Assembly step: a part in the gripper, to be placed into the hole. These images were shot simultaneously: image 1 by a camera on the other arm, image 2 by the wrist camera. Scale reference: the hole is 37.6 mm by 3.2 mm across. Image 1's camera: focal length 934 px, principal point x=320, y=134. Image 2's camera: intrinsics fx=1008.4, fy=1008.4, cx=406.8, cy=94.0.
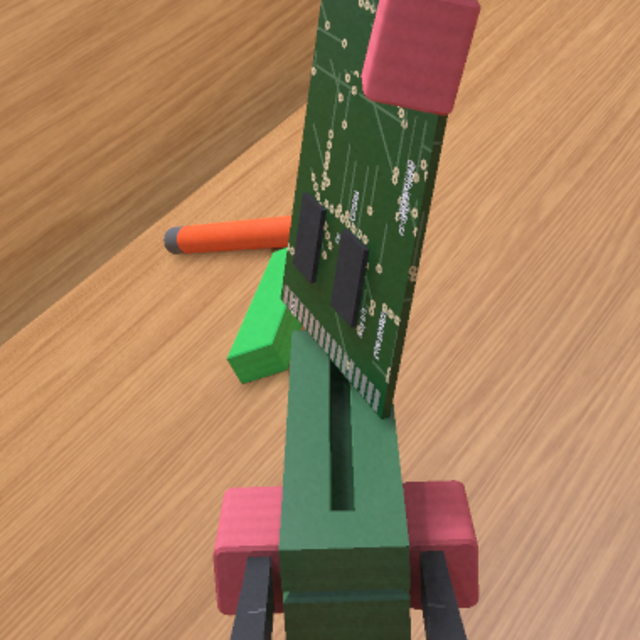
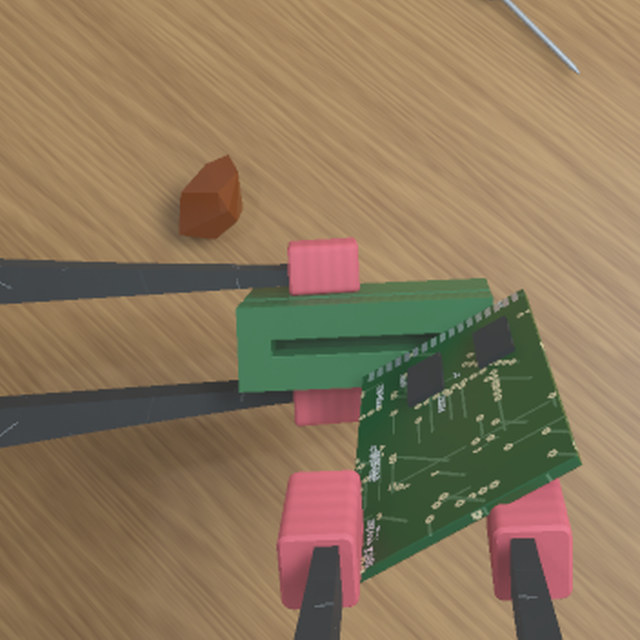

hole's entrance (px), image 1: x=340, y=420
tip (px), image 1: x=329, y=353
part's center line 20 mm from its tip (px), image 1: x=347, y=247
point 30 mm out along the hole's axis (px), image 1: x=332, y=243
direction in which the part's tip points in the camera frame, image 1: [-0.13, 0.93, 0.34]
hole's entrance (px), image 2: x=366, y=344
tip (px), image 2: x=444, y=335
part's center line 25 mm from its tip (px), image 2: x=450, y=395
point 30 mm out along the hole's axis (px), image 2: x=357, y=387
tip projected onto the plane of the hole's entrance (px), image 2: x=443, y=334
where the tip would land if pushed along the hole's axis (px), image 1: x=330, y=362
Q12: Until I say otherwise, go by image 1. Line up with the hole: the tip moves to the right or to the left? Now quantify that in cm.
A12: 0.12 cm right
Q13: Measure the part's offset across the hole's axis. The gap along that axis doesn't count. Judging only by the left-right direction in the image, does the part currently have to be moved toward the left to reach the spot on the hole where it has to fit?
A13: No
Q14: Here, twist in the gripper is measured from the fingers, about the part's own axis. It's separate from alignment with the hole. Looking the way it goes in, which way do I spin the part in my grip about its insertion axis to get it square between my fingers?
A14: Clockwise
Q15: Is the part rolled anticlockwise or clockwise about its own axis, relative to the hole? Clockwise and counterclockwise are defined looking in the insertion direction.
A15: anticlockwise
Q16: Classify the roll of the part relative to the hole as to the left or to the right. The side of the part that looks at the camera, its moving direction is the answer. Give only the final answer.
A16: right
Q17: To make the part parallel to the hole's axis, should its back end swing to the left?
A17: yes
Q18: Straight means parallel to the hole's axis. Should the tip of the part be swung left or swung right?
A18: It should be swung right.
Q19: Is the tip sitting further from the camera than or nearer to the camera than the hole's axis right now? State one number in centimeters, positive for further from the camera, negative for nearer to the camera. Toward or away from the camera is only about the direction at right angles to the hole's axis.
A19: +1.54
